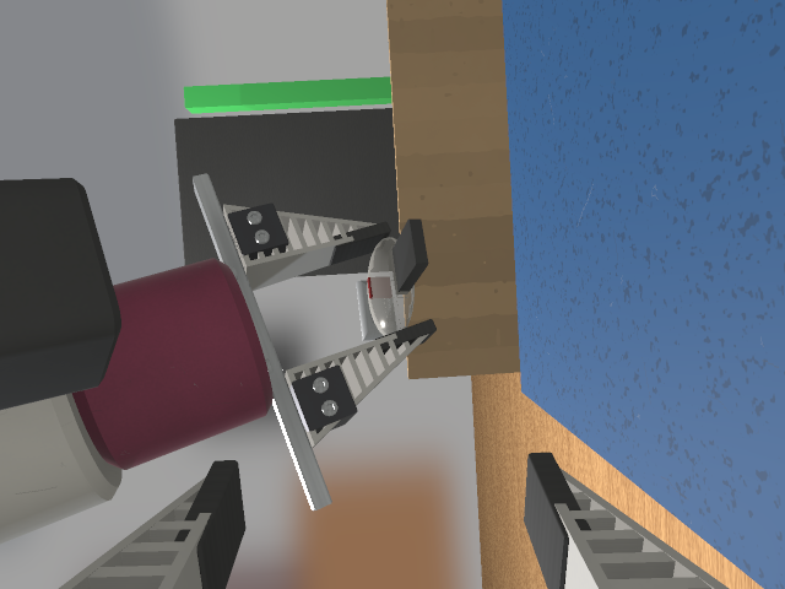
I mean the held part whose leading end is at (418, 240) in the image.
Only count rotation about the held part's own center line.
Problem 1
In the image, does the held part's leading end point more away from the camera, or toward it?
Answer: Toward
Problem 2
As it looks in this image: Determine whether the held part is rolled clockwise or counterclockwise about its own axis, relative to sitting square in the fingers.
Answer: Clockwise
